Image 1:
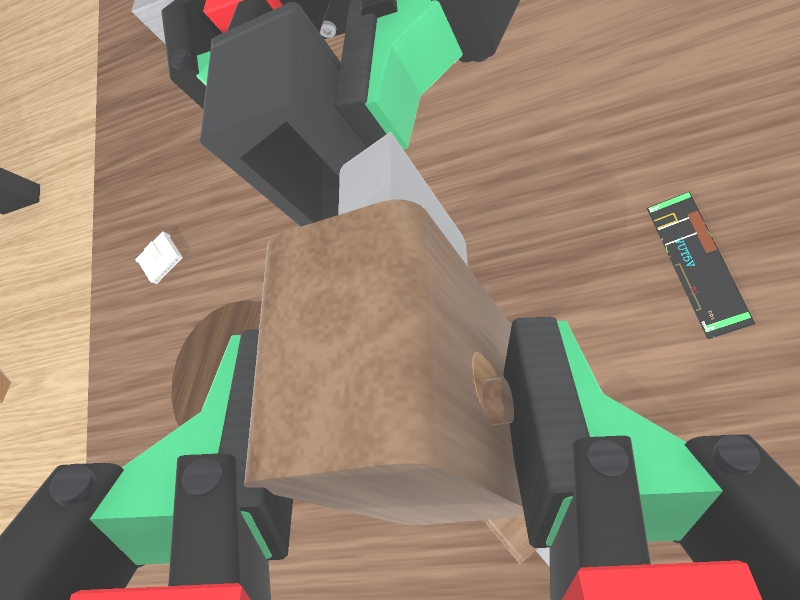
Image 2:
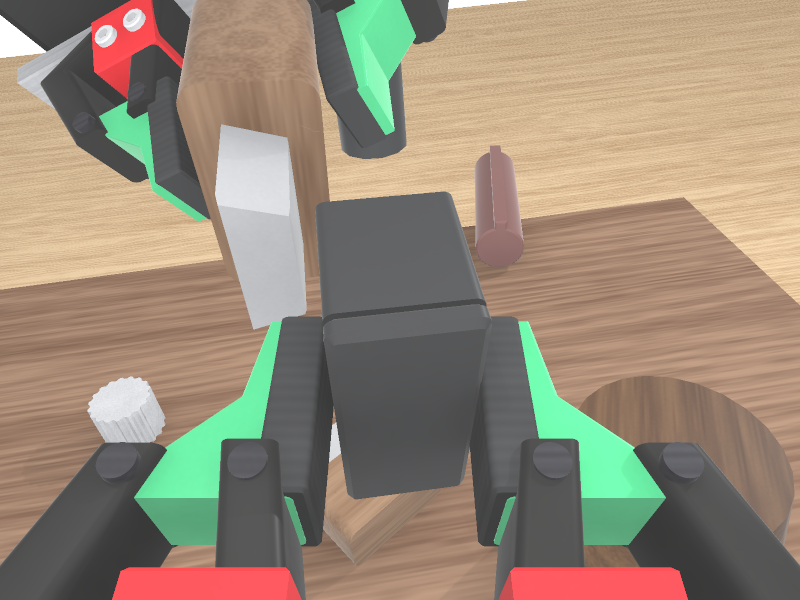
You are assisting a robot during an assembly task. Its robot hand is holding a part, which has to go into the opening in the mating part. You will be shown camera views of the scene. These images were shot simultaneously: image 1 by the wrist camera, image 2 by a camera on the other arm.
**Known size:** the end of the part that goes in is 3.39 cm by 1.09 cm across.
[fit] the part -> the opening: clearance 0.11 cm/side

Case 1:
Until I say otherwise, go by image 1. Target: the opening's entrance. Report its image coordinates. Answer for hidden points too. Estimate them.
[312, 188]
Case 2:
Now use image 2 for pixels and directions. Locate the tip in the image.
[267, 272]
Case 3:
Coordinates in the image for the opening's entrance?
[386, 300]
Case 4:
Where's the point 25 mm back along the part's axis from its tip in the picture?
[268, 179]
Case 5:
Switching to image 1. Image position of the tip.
[404, 198]
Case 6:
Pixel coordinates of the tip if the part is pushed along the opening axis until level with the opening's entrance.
[402, 157]
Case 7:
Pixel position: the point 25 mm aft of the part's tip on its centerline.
[408, 324]
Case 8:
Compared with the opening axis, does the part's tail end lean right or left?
Left
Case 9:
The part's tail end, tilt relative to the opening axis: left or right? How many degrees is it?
1.5 deg left
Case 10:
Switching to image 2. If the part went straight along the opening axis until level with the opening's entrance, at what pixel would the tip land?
[267, 310]
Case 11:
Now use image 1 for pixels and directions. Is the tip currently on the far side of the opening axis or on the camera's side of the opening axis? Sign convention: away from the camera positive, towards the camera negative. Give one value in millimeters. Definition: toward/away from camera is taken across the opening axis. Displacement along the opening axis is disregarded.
-10
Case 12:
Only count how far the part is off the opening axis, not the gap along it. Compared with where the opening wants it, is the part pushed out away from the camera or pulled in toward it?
Pulled in
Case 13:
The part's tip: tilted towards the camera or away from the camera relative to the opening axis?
Away
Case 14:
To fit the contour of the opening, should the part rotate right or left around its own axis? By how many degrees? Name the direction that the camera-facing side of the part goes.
0.9 deg right
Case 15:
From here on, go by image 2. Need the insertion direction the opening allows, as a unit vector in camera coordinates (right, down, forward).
[0.14, 0.73, -0.66]
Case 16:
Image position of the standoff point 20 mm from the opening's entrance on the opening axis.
[373, 223]
